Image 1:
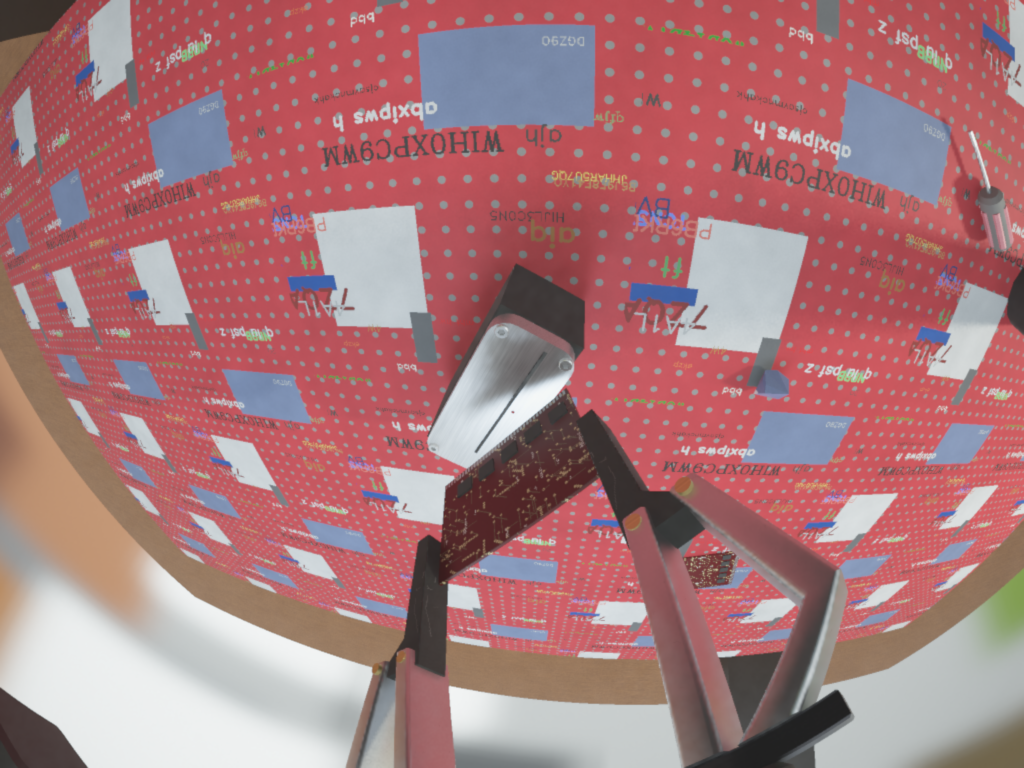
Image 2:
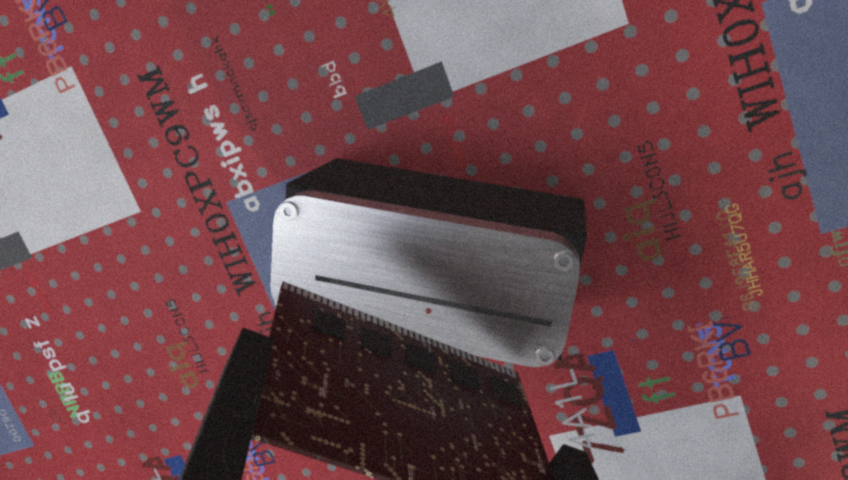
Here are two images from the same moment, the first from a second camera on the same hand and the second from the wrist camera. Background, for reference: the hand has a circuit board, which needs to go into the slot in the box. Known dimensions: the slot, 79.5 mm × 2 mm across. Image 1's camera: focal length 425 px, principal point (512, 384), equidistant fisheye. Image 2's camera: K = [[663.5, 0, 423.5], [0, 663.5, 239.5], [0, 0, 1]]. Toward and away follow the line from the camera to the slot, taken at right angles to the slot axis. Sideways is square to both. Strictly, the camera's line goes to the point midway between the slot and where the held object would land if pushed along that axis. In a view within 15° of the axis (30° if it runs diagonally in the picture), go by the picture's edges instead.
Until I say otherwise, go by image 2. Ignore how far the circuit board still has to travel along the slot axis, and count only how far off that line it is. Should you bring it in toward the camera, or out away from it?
In toward the camera
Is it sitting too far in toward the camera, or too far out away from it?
Too far out away from it
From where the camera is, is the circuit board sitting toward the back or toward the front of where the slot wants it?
back
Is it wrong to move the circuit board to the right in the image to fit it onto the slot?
No
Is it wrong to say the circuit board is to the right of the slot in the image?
Yes
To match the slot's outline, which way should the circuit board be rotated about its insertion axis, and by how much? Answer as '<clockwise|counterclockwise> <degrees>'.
counterclockwise 20
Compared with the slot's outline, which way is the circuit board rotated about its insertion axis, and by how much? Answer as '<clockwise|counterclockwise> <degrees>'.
clockwise 20
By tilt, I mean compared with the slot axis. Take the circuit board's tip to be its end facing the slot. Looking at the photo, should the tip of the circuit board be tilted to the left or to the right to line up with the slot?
To the right.
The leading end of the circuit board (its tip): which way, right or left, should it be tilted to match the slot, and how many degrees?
Right, 18°
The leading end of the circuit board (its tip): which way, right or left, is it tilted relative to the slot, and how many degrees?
Left, 18°
